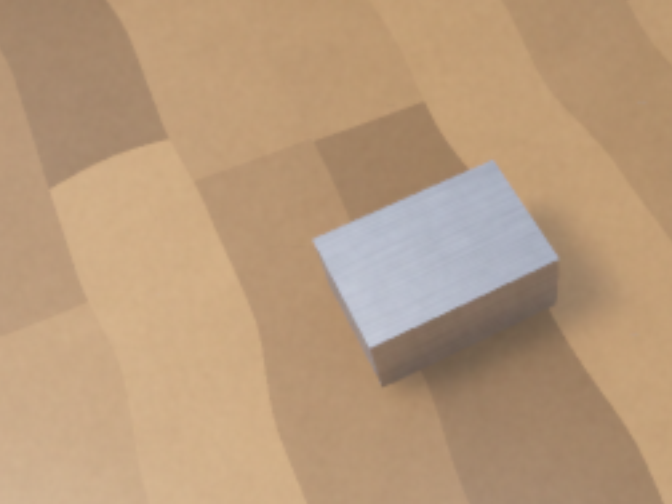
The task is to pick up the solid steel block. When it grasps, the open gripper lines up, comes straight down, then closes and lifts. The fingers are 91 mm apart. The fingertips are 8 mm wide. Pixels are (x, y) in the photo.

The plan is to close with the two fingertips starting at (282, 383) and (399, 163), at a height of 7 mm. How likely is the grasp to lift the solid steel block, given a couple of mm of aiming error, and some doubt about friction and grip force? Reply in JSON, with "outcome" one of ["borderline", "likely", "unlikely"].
{"outcome": "unlikely"}
